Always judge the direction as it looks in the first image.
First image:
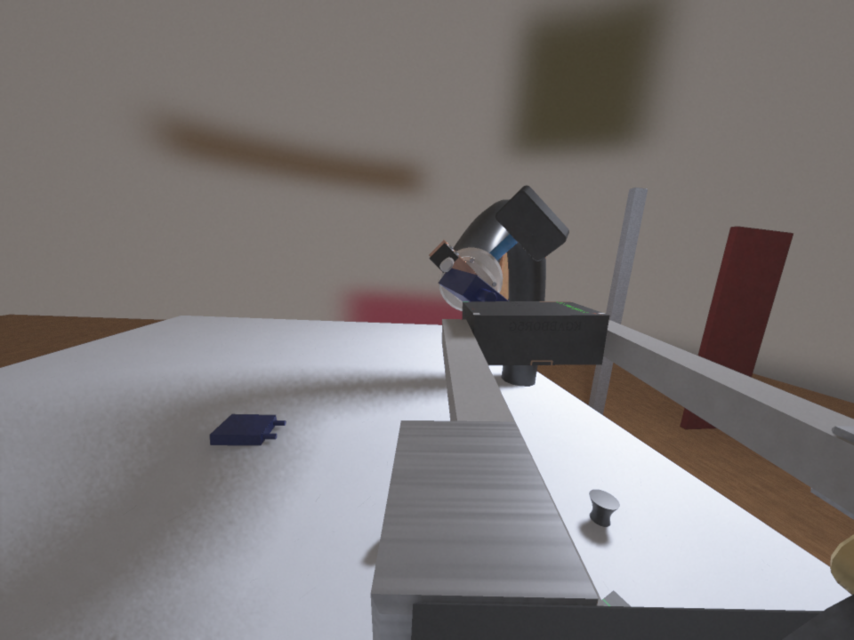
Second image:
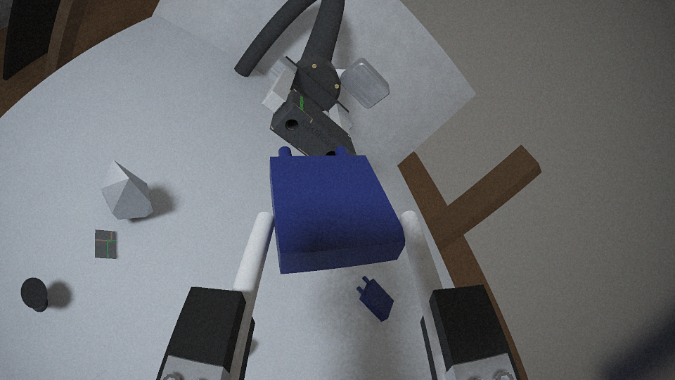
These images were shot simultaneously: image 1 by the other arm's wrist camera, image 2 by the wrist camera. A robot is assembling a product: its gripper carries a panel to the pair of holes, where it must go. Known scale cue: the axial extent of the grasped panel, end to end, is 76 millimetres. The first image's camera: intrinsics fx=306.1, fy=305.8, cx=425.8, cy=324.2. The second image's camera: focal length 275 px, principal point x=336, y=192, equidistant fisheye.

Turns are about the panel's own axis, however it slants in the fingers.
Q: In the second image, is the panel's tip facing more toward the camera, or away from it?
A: away
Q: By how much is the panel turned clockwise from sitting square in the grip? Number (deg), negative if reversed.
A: -10
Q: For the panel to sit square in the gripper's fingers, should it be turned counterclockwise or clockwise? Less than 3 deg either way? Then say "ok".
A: clockwise
